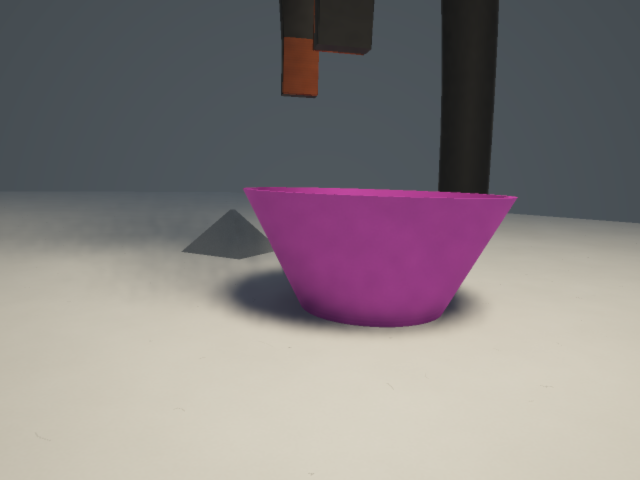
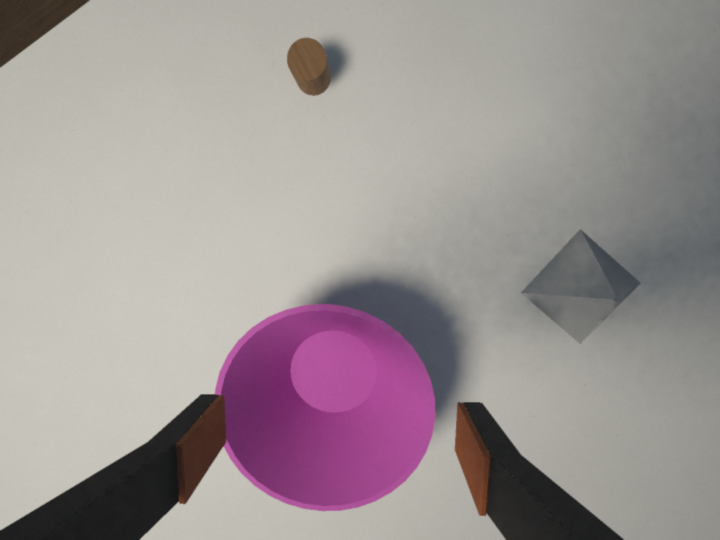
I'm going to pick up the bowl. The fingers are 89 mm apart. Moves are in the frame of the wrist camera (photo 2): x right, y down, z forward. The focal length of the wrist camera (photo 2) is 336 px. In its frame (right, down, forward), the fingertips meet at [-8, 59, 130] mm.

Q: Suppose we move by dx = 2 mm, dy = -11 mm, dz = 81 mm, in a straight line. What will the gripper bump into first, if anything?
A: The bowl

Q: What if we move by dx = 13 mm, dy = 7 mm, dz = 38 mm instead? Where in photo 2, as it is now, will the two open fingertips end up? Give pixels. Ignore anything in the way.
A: [281, 398] and [459, 403]

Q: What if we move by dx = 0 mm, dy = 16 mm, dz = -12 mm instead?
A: [212, 479] and [465, 488]
